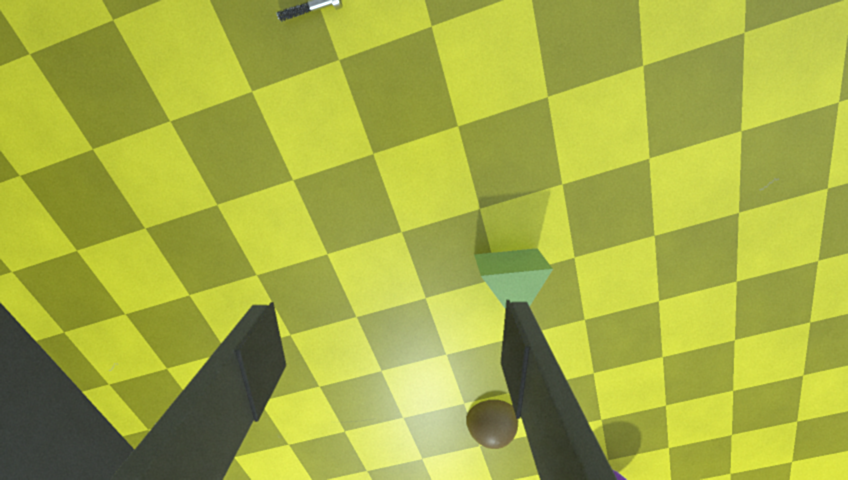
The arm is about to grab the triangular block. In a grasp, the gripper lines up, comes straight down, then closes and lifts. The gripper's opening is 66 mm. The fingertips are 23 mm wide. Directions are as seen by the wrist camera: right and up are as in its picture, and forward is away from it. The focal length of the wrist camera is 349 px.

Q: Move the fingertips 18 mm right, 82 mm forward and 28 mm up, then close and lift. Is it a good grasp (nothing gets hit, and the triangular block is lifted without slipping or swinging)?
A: No.
